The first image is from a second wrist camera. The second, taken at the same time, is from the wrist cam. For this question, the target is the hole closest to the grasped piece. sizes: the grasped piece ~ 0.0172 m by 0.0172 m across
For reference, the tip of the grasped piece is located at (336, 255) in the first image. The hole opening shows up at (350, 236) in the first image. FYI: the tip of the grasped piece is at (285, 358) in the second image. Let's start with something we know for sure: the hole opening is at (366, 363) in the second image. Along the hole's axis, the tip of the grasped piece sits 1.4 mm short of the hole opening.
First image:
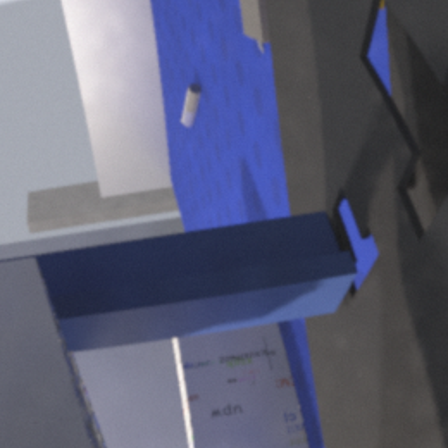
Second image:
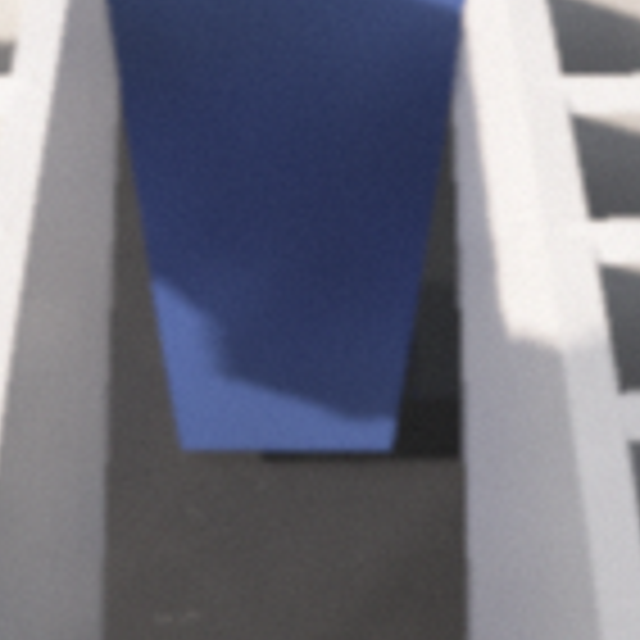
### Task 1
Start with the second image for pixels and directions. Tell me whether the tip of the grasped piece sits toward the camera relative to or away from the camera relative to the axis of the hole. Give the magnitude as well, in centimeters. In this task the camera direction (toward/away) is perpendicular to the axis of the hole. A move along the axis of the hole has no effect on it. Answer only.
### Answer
0.0 cm

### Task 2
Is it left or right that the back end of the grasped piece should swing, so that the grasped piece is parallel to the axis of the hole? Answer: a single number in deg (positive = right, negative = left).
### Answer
0

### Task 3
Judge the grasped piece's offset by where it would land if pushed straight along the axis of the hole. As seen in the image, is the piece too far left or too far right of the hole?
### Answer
Too far left
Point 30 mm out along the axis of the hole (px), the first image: (204, 259)
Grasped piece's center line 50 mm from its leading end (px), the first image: (96, 292)
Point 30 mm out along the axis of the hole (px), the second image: (385, 200)
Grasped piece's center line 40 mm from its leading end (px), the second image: (285, 117)
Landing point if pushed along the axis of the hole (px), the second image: (285, 364)
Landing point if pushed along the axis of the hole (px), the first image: (342, 254)

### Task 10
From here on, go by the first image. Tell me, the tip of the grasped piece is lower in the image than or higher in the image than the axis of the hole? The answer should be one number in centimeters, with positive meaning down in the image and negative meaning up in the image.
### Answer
0.3

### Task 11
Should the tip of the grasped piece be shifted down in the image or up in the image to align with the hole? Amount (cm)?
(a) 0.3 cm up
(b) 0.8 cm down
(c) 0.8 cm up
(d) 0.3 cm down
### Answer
a
